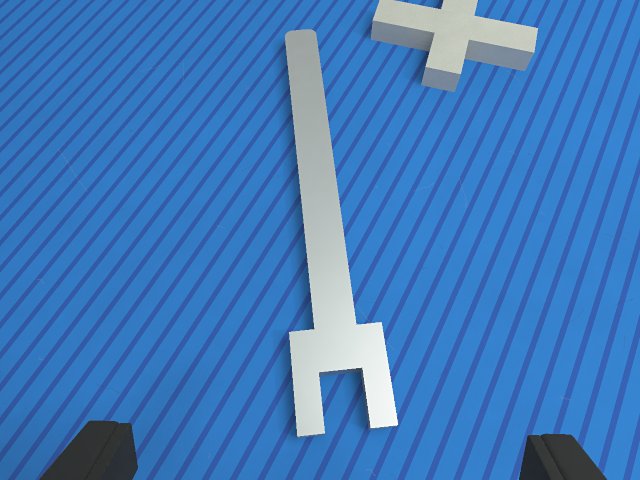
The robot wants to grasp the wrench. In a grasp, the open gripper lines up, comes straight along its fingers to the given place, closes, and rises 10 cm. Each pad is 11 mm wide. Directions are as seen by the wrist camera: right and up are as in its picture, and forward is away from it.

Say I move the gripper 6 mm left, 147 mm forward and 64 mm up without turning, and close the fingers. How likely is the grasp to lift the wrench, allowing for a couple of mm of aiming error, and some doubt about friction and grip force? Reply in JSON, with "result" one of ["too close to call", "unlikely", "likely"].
{"result": "too close to call"}

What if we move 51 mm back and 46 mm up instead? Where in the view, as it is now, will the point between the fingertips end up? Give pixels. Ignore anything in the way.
(335, 188)

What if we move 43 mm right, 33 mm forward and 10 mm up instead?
(490, 357)

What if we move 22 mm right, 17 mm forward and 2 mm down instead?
(422, 429)

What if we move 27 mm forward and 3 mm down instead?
(325, 414)
